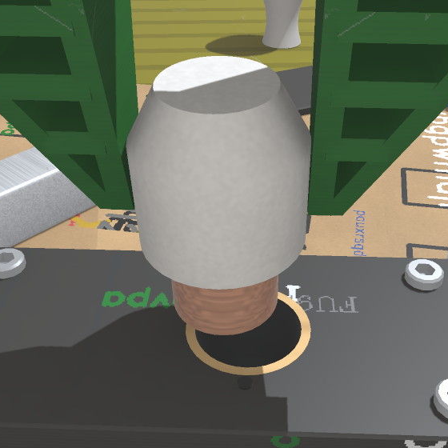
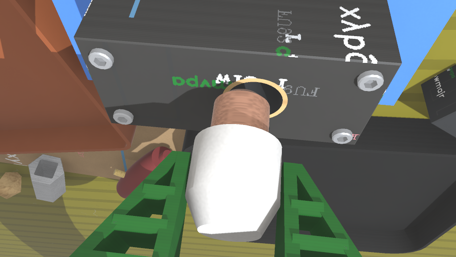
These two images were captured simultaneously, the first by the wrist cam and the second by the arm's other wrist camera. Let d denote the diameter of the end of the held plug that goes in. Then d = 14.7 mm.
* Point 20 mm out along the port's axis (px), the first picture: (248, 211)

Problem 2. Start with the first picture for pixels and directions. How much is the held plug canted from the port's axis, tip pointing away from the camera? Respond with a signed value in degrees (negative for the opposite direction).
3

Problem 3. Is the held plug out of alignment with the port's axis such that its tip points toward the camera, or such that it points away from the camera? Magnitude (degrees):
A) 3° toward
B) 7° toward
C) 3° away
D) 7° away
C
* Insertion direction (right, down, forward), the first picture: [-0.01, 0.81, 0.59]
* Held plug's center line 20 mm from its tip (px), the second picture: (235, 169)
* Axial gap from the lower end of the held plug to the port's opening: 2.0 mm
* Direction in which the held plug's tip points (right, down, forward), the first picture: [0.00, 0.78, 0.63]
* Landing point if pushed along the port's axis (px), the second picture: (243, 94)

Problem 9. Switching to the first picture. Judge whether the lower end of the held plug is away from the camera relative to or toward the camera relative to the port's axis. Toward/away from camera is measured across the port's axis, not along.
Away
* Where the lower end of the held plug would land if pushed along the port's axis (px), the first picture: (226, 317)
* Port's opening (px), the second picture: (254, 100)
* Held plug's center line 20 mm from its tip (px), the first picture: (221, 194)
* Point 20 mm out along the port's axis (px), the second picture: (250, 165)
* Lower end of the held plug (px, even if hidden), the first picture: (226, 307)
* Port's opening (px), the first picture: (248, 327)
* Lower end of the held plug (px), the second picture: (242, 100)
